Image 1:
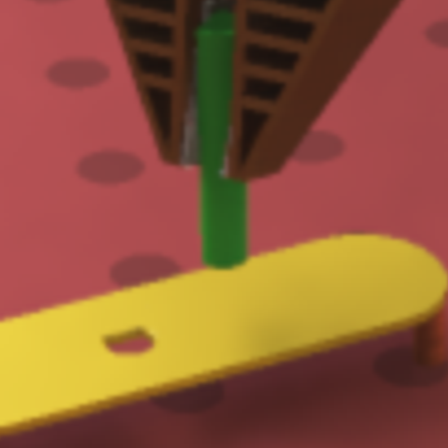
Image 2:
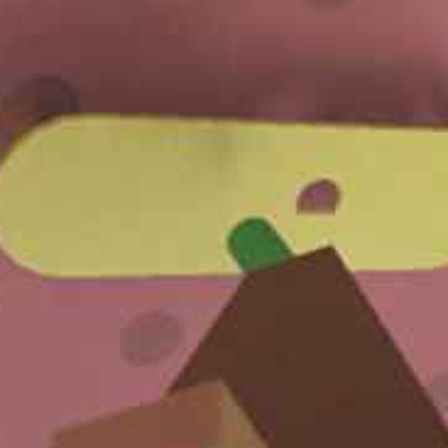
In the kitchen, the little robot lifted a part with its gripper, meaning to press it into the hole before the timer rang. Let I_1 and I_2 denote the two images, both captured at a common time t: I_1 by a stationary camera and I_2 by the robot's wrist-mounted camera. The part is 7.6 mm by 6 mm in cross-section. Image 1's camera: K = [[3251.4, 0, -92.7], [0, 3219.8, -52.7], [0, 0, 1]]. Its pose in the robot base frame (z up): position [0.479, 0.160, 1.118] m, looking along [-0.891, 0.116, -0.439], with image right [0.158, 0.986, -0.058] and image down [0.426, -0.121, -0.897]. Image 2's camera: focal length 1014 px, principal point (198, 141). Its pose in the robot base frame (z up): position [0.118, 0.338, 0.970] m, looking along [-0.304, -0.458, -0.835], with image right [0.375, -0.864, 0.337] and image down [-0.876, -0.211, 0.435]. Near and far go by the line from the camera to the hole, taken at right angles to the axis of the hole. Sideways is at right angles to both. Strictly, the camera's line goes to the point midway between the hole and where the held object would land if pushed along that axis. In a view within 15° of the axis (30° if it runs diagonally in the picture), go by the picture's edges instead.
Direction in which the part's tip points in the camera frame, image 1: [0.06, 0.90, 0.44]
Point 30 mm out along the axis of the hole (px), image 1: (123, 171)
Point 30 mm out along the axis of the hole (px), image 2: (414, 306)
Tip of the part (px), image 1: (223, 258)
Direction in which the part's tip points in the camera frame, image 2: [-0.34, -0.43, 0.84]
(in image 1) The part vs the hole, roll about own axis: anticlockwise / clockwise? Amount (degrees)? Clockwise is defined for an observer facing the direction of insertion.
Anticlockwise, 38°
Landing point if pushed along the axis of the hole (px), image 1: (224, 311)
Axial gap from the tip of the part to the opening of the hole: 9.7 mm
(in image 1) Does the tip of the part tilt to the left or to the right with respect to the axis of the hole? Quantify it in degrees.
0°
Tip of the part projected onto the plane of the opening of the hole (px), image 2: (225, 205)
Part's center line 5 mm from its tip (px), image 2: (262, 255)
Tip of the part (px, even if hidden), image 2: (249, 237)
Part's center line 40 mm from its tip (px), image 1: (219, 29)
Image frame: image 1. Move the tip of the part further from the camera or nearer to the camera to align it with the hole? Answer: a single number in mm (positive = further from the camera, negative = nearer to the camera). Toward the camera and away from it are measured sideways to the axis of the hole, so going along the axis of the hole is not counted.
-7.6
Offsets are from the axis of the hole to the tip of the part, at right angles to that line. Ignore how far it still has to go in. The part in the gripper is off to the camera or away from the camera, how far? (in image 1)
Away from the camera, 7.6 mm.
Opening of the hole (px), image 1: (129, 339)
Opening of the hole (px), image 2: (319, 201)
